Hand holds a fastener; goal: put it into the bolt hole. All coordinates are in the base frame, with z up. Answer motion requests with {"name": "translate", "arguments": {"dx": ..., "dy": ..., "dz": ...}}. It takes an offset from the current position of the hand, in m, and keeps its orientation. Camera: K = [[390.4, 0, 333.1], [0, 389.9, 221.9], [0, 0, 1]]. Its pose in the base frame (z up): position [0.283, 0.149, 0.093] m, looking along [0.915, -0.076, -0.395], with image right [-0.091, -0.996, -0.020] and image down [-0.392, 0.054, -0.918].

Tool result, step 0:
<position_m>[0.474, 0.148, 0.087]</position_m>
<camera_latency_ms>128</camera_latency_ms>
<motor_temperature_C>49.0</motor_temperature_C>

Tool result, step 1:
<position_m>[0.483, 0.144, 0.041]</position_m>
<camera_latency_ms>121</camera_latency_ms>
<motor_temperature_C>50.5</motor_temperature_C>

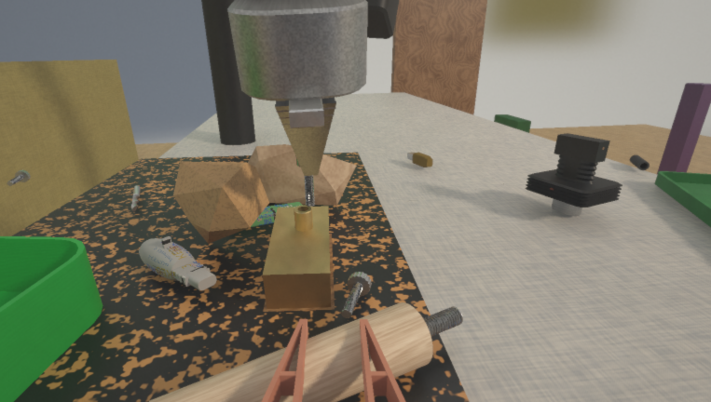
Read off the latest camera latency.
121 ms

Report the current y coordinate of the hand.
0.144

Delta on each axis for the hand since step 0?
[0.009, -0.004, -0.046]

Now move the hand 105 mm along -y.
{"name": "translate", "arguments": {"dx": 0.000, "dy": -0.105, "dz": 0.000}}
